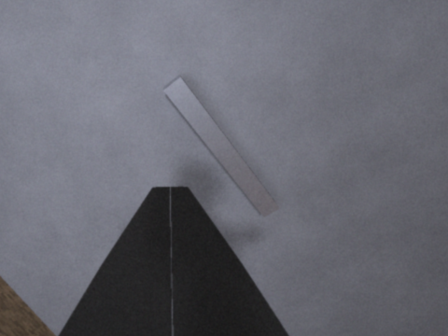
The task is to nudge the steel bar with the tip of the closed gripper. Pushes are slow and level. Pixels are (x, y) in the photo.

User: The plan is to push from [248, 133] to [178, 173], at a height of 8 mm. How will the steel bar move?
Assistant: It slides, and turns counterclockwise by about 40° (seen from above).
